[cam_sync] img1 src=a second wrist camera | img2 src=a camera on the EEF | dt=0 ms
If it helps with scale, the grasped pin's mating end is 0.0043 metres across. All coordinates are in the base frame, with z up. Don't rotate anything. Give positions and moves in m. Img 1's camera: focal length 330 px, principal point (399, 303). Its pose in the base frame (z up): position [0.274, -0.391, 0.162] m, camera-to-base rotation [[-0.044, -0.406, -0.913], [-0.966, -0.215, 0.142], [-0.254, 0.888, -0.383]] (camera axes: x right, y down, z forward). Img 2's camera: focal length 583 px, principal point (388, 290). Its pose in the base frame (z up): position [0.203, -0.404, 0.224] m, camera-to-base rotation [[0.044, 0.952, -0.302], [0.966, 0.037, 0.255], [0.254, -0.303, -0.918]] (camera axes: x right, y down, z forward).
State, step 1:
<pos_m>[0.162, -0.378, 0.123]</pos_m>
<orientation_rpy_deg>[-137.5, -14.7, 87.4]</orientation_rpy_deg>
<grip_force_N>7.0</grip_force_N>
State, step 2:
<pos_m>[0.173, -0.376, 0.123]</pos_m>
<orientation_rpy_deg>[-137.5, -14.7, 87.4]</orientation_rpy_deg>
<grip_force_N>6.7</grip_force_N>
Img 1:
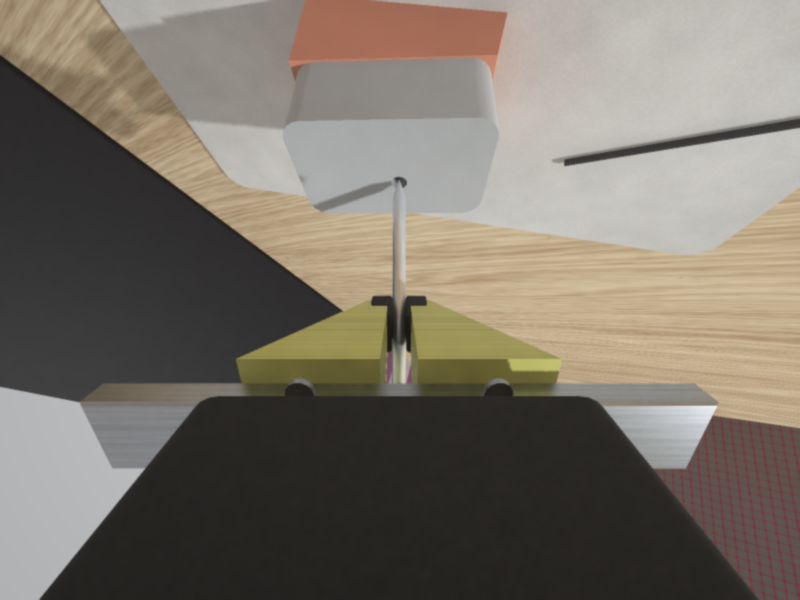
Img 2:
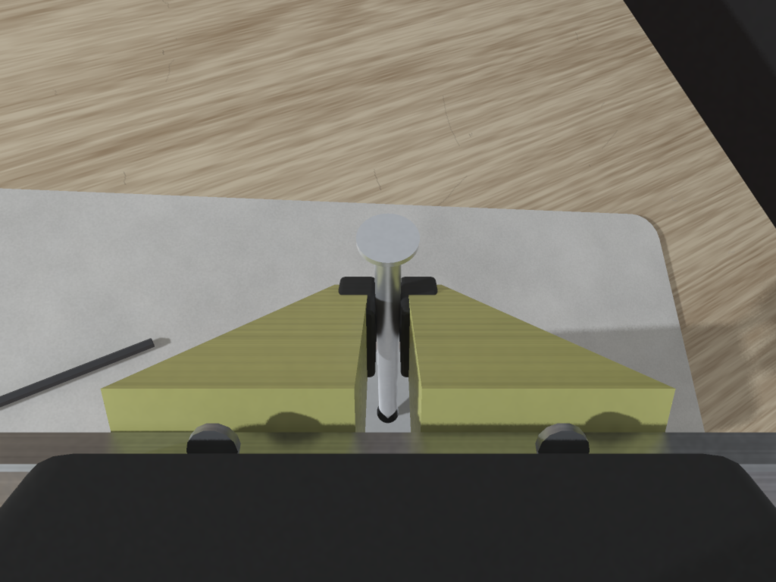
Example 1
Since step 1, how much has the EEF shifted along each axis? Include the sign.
[0.011, 0.002, 0.000]

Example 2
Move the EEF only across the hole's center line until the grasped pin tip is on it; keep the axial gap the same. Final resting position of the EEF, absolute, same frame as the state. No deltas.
[0.172, -0.376, 0.123]
